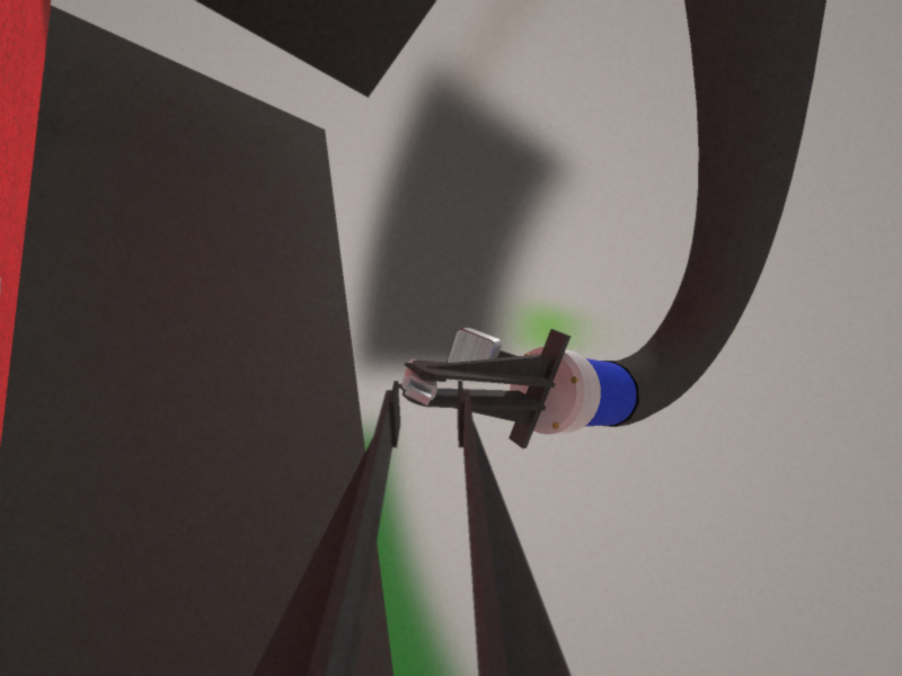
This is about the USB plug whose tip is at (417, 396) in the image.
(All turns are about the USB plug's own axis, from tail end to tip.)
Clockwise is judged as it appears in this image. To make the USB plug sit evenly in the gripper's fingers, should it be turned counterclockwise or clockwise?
counterclockwise
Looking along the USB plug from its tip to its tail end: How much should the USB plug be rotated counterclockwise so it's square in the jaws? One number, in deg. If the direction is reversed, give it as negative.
10
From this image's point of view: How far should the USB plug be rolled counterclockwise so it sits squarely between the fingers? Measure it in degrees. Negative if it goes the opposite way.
10
